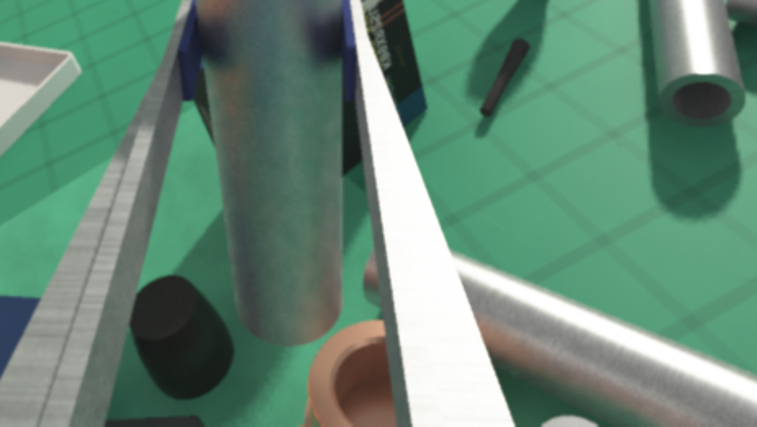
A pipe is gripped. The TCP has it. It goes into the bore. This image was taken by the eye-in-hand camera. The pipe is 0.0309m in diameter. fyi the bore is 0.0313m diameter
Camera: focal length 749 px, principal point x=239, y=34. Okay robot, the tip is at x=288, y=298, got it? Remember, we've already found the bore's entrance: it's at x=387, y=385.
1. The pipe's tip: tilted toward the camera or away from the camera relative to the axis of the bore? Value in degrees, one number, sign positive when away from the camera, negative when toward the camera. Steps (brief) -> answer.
Tip at x=288, y=298
50 mm back along its center line: x=280, y=174
If it were straight, that would be at x=277, y=164
The difference has a component of 9.5 px toward the camera
At about 2.59 px/mm, that's 9.5 / 2.59 = 3.7 mm
Its back end leans asin(3.7 / 50) = 4° that way, so its tip points away from the camera
So: +4
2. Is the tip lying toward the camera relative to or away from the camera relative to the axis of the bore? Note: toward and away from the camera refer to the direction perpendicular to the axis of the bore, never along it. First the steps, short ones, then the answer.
Tip at x=288, y=298, bore at x=387, y=385
Gap along the axis ≈ 28.5 mm
Pushed straight in, it lands at x=294, y=361
Its miss has a component of 22.1 px away from the camera
Scale that way ≈ 2.95 px/mm
Offset = 22.1 / 2.95 = 7.5 mm
So: Away
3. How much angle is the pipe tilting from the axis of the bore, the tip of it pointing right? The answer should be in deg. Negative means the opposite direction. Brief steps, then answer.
Tip at x=288, y=298
50 mm back along its center line: x=280, y=174
If it were straight, that would be at x=277, y=164
The difference has a component of 3.4 px right
At about 3.93 px/mm, that's 3.4 / 3.93 = 0.9 mm
Its back end leans asin(0.9 / 50) = 1° that way, so its tip points left
So: -1
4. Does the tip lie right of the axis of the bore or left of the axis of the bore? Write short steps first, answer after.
Tip at x=288, y=298, bore at x=387, y=385
Gap along the axis ≈ 28.5 mm
Pushed straight in, it lands at x=294, y=361
Its miss has a component of 92.4 px left
Scale that way ≈ 3.34 px/mm
Offset = 92.4 / 3.34 = 27.7 mm
So: Left
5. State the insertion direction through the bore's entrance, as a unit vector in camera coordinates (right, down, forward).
[0.09, 0.86, 0.50]
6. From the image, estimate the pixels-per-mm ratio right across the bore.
3.4
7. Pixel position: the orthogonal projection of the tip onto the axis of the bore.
x=388, y=320
